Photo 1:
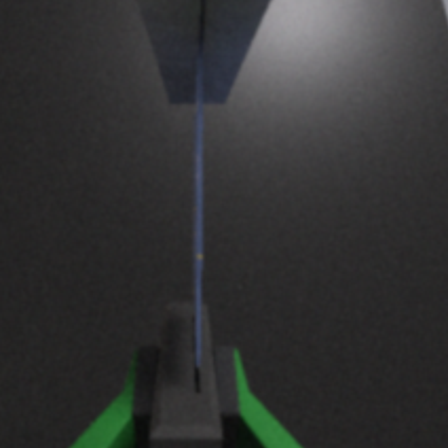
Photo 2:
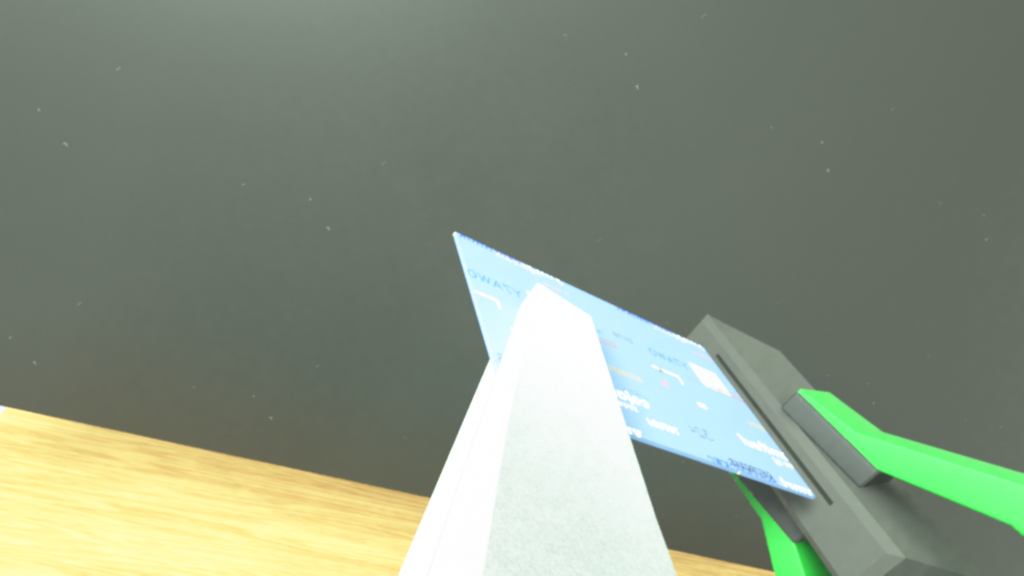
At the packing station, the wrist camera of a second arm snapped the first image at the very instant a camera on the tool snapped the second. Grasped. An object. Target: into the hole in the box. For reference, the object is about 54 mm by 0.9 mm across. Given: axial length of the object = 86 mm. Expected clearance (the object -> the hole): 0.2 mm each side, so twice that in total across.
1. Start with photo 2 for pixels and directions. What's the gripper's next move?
It's lined up and straight, so guide it straight in.
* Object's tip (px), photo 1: (195, 325)
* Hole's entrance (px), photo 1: (195, 346)
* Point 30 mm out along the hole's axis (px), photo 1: (196, 245)
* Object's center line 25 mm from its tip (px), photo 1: (196, 239)
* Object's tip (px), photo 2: (750, 413)
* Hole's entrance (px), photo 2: (766, 419)
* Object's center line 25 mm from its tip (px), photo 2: (685, 386)
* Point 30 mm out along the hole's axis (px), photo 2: (689, 387)
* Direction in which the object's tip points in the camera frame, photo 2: [0.81, 0.36, 0.46]
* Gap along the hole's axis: 6.6 mm
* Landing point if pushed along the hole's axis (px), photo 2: (766, 419)
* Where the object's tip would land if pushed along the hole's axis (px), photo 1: (195, 346)
